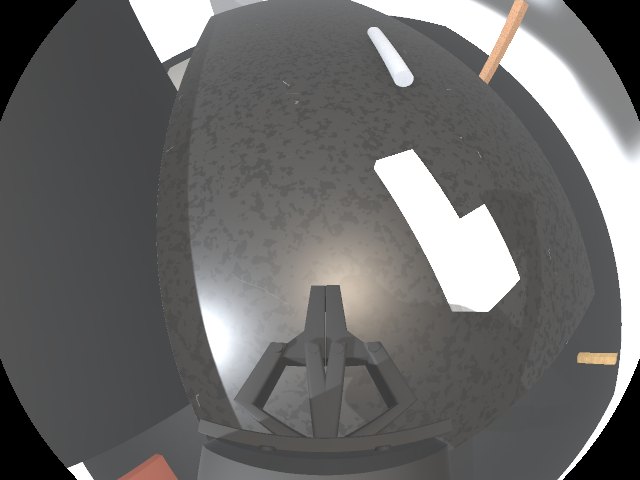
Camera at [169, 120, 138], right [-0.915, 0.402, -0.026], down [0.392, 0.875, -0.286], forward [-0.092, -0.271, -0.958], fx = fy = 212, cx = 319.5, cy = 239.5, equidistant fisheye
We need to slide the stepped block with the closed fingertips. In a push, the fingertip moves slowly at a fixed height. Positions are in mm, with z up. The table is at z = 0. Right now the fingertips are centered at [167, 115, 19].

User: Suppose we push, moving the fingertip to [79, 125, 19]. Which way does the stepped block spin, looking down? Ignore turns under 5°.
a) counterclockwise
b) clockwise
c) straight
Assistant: c

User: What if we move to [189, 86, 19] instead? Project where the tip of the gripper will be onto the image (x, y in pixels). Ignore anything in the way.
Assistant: [271, 259]
